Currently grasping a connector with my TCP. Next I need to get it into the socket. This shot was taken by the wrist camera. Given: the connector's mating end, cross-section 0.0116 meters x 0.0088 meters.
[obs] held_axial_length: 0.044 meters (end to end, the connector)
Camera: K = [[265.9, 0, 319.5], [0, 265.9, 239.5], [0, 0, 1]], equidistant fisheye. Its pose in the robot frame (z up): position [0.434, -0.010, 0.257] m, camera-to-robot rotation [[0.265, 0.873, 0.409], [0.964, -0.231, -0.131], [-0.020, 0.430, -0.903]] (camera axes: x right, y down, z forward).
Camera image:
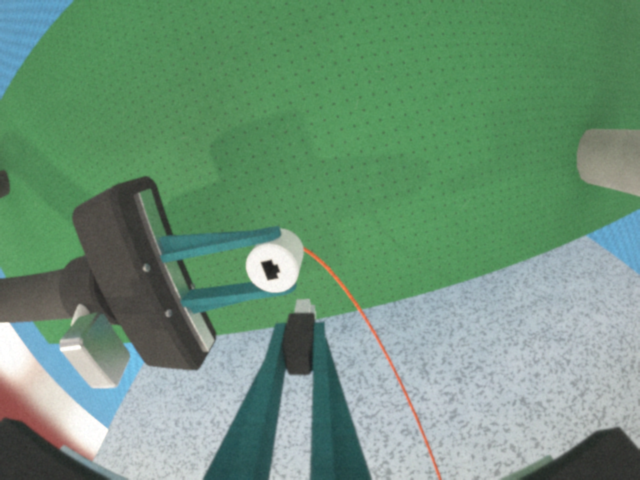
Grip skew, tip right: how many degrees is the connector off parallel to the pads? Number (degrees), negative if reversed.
0

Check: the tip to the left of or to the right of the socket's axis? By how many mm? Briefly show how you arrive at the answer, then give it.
Tip at [304, 309], socket at [269, 270]
Gap along the axis ≈ 14.8 mm
Pushed straight in, it lands at [306, 293]
Its miss has a component of 42.8 px right
Scale that way ≈ 1.84 px/mm
Offset = 42.8 / 1.84 = 23.3 mm
Answer: right, 23.3 mm

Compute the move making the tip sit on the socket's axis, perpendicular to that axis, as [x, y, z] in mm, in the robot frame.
[-18.6, -15.6, -1.8]

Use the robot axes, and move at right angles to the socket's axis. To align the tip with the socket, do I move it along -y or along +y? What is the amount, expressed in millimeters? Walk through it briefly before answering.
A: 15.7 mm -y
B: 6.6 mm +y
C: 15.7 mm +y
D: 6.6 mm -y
Move right ≈ -23.3 mm, along [0.55, 0.84, 0.06]
Move to the far side ≈ -7.0 mm, along [0.83, -0.55, 0.07]
y: -23.3 × 0.84 + -7.0 × -0.55 = -15.7 mm
Answer: A

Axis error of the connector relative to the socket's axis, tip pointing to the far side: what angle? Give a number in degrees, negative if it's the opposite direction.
7

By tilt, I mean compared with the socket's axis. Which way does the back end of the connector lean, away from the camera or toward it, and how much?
Toward the camera, 7 degrees.

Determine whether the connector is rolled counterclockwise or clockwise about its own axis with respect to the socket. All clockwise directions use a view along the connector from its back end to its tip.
clockwise

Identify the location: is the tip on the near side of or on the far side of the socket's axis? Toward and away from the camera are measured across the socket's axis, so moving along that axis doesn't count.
far side

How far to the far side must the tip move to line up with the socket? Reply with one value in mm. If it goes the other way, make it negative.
-7.0

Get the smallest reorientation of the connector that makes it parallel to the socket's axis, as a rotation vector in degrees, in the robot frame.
[5, 6, 0]

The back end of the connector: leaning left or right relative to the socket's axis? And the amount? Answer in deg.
right, 1°
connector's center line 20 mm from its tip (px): [301, 330]
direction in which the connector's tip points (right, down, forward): [0.00, -0.24, 0.97]
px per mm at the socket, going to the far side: 1.6
